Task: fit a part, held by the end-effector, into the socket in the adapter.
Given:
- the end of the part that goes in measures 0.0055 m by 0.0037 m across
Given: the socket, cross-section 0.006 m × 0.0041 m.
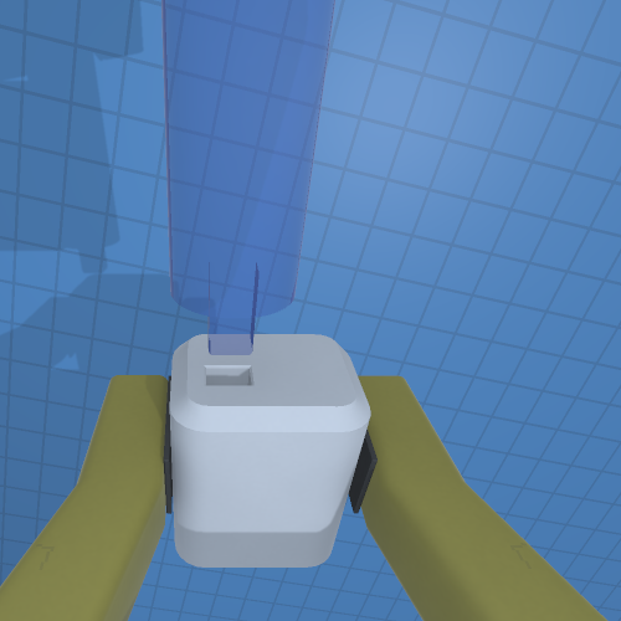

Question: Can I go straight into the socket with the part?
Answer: Yes. It's lined up and straight, so push it straight in.
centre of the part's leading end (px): (229, 348)
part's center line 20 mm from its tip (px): (238, 183)
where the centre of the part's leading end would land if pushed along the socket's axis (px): (228, 375)
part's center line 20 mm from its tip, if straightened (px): (238, 183)
